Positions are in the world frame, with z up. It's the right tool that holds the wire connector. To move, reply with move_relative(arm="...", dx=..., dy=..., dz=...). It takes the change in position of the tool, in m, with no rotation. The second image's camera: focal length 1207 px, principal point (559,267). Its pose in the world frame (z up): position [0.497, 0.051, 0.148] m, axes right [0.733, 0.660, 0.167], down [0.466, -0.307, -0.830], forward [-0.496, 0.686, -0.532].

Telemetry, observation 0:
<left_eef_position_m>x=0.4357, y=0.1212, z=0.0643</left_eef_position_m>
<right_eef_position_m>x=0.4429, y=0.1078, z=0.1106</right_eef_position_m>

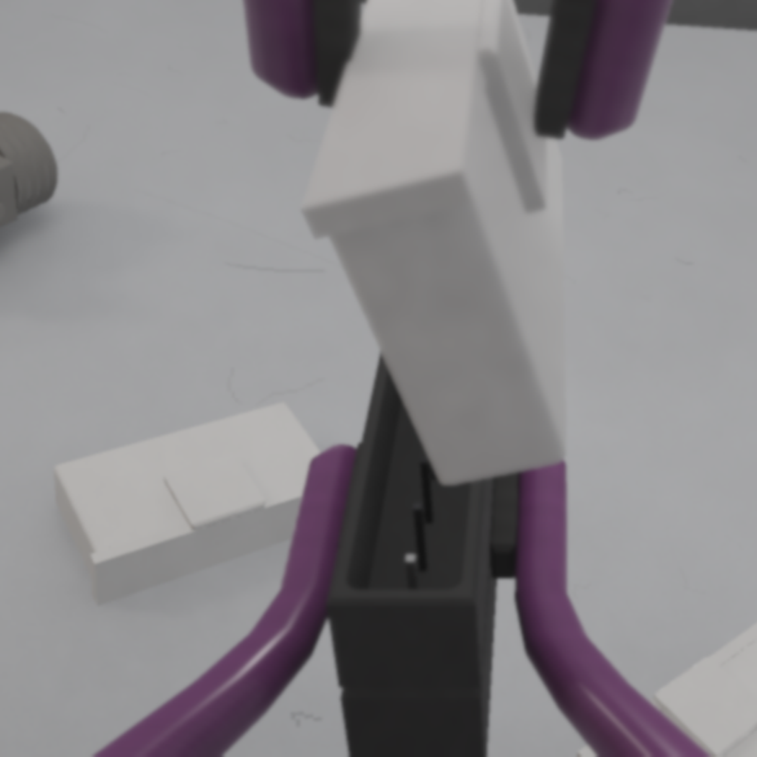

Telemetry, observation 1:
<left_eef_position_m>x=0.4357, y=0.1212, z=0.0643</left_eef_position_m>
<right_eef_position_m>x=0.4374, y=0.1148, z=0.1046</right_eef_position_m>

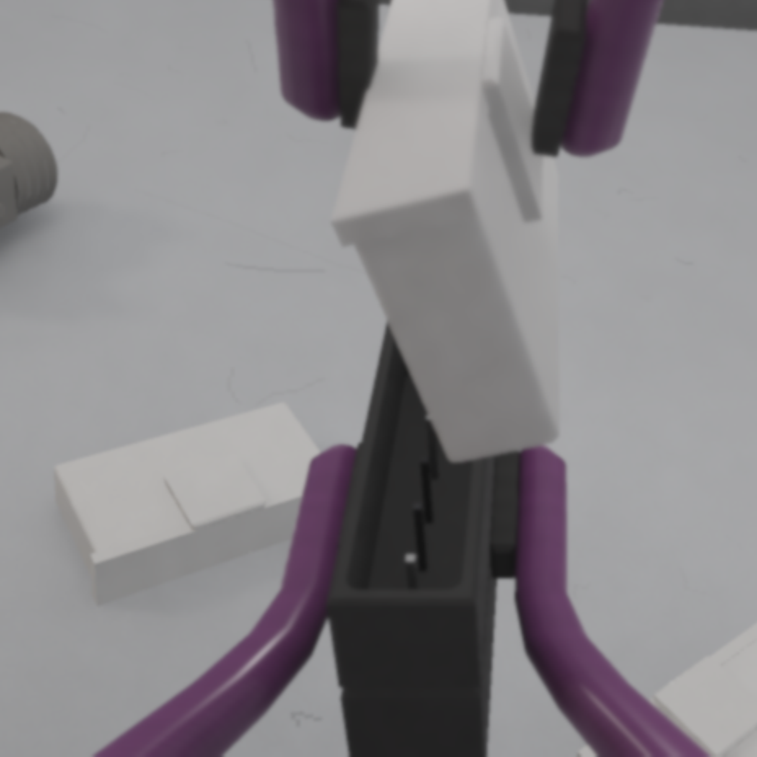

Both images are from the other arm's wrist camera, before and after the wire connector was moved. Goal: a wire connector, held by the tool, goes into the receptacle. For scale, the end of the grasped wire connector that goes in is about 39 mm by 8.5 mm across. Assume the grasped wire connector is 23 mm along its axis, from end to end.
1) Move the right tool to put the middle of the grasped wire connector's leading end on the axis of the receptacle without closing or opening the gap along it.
move_relative(arm="right", dx=-0.0056, dy=-0.0056, dz=-0.0013)
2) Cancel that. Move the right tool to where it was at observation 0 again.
move_relative(arm="right", dx=0.0055, dy=-0.0070, dz=0.0060)
